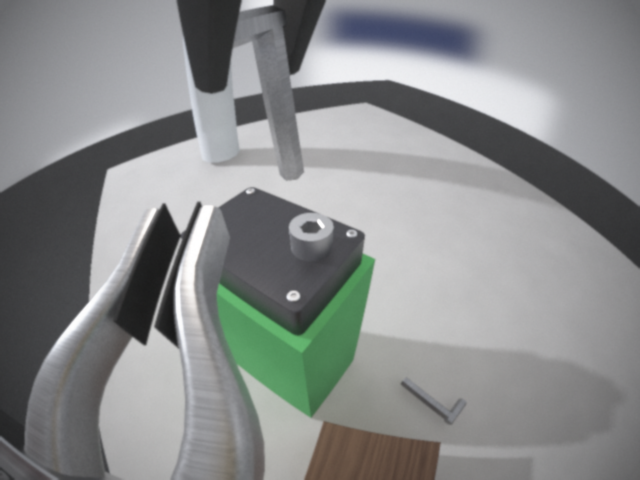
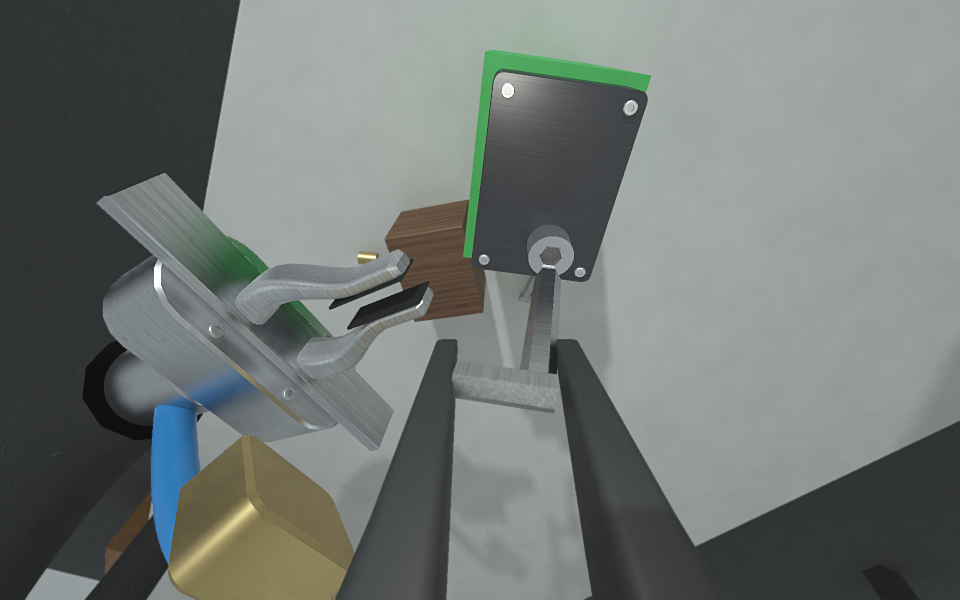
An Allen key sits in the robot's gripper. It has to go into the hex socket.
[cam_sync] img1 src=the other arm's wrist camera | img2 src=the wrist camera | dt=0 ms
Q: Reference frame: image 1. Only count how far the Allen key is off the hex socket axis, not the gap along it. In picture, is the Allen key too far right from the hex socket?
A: No

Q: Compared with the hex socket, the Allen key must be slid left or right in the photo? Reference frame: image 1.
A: Right

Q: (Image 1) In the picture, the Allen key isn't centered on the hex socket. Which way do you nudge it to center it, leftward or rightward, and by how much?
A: Rightward, 6 mm

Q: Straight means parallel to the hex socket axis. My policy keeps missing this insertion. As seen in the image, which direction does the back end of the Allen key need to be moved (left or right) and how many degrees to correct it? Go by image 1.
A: Right, 5.5 degrees

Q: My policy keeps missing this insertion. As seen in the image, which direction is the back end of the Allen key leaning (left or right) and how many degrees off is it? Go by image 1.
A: Left, 5.5 degrees

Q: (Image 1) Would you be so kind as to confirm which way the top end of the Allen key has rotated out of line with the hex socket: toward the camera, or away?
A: Toward

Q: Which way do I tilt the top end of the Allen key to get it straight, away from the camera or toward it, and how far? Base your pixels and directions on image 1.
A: Away from the camera, 6.6 degrees

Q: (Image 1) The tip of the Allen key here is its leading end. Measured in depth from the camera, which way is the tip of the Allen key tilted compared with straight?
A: Away from the camera

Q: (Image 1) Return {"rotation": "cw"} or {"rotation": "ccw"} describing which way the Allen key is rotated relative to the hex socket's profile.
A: {"rotation": "ccw"}

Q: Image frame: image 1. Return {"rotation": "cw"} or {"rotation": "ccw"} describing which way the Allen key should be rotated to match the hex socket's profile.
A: {"rotation": "cw"}

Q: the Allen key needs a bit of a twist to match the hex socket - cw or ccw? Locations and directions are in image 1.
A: cw

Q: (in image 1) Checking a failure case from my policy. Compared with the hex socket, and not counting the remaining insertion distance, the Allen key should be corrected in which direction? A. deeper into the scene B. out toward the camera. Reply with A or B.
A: A

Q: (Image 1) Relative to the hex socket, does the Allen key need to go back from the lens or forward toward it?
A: Back from the lens, 1 mm.

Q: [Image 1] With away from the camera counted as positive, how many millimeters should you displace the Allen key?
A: 1 mm
